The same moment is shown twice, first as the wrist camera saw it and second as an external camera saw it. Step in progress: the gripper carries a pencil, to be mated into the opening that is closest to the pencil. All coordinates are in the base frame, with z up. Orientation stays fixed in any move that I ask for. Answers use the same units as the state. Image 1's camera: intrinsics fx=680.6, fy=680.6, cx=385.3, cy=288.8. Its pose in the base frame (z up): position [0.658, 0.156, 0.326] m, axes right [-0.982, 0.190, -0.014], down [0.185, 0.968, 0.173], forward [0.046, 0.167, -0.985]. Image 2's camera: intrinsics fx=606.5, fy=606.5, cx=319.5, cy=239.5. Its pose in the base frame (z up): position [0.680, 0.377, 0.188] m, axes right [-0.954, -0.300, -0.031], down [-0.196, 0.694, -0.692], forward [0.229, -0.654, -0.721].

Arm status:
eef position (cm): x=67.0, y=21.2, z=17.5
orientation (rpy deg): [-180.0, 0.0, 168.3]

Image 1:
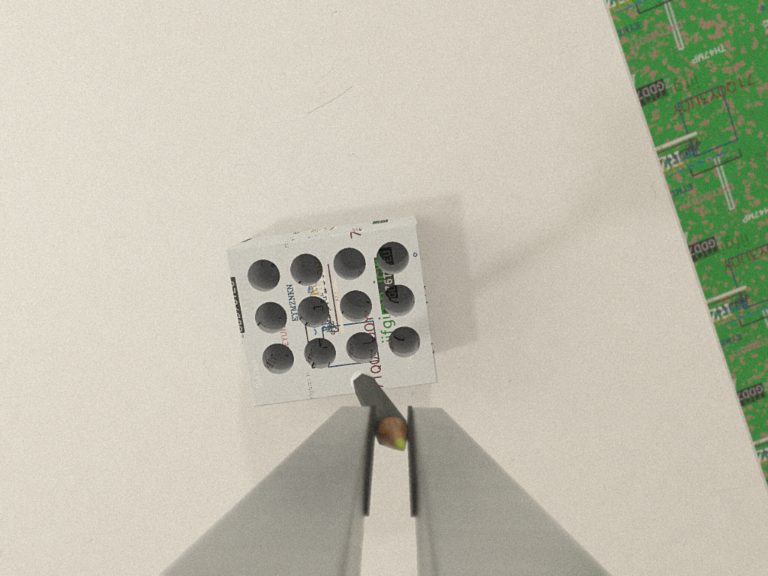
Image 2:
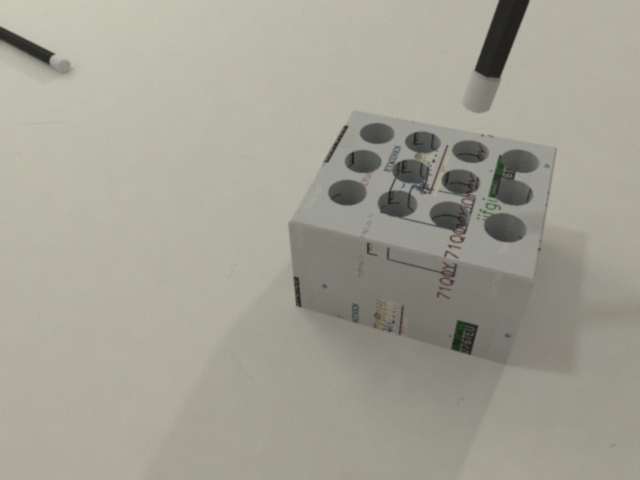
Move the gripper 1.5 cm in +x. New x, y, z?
x=68.5, y=21.2, z=17.5
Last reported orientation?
[-180.0, 0.0, 168.3]
